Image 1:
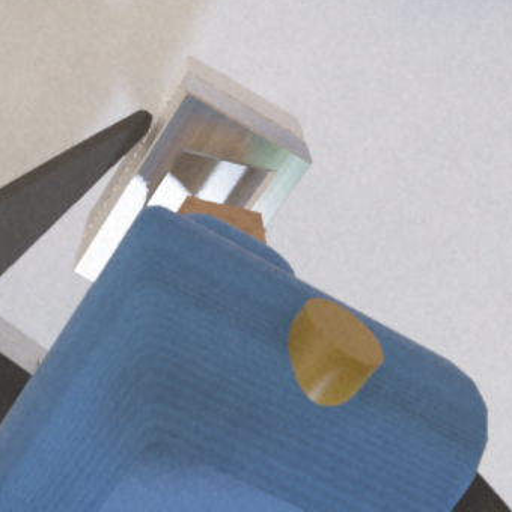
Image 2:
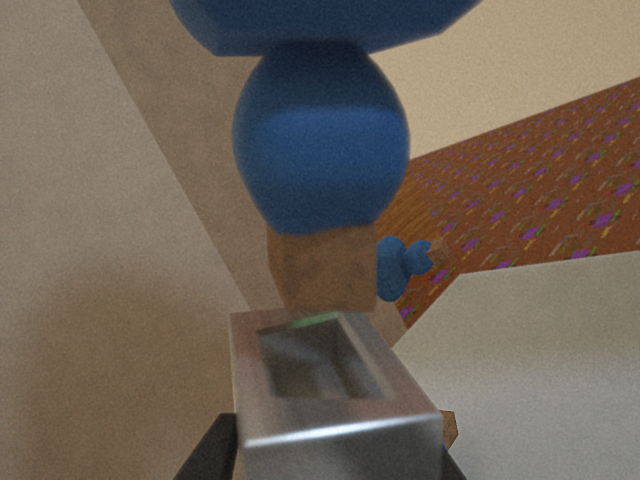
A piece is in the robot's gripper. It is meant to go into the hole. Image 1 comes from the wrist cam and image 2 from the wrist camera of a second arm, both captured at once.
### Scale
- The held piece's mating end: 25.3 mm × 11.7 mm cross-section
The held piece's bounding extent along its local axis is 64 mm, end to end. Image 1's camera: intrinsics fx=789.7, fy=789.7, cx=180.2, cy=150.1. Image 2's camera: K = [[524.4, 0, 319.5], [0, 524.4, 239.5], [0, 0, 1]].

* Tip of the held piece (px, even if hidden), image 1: [188, 252]
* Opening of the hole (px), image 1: [188, 219]
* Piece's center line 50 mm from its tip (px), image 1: [183, 492]
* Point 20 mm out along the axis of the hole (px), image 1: [186, 280]
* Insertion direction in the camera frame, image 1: [0.02, -0.38, 0.92]
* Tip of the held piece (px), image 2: [313, 286]
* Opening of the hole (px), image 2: [314, 353]
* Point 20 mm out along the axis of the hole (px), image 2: [311, 230]
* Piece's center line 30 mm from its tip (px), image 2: [309, 81]
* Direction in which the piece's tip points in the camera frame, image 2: [0.02, 0.97, 0.26]
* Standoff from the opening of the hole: 11 mm
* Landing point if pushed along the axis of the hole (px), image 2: [315, 353]
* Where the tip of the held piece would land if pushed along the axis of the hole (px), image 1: [189, 220]
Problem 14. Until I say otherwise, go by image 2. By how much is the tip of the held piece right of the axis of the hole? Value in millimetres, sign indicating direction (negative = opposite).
0
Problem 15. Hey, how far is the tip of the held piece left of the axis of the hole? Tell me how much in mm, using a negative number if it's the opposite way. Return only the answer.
0
